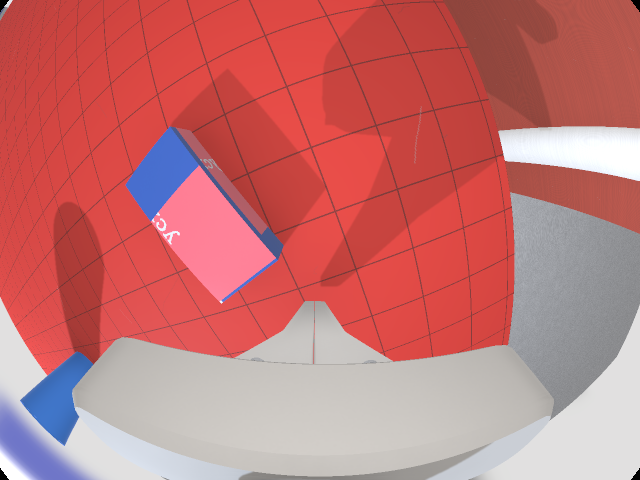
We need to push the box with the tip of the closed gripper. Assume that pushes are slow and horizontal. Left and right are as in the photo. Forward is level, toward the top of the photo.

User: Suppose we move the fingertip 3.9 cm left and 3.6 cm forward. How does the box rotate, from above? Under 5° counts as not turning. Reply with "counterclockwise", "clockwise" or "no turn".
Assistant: no turn
